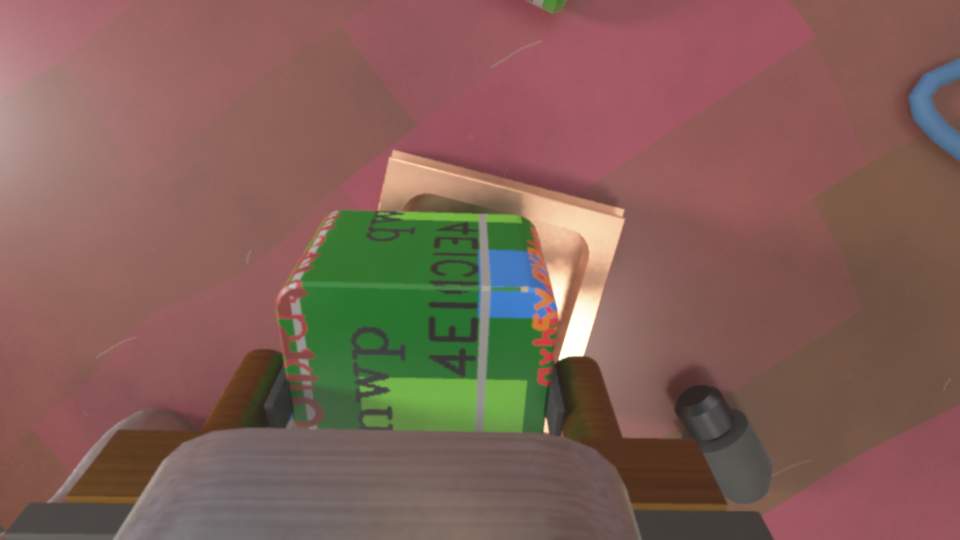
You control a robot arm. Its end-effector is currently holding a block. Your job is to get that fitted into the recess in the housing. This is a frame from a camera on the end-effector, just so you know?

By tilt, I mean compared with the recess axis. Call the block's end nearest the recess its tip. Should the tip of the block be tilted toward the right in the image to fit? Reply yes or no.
yes
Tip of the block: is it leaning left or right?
Left.
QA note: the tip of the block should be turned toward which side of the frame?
Right
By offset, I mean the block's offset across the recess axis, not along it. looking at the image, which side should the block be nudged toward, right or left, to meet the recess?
right
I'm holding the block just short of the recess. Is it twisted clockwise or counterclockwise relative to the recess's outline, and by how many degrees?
Counterclockwise, 12 degrees.
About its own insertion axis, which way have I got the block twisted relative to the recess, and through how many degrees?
Counterclockwise, through 12 degrees.
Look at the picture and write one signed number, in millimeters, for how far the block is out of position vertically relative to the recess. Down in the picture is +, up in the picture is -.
-3.7 mm
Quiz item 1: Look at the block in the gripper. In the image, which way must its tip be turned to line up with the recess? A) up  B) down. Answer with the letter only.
B
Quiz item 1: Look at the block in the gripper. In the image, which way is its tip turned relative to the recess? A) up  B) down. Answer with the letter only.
A
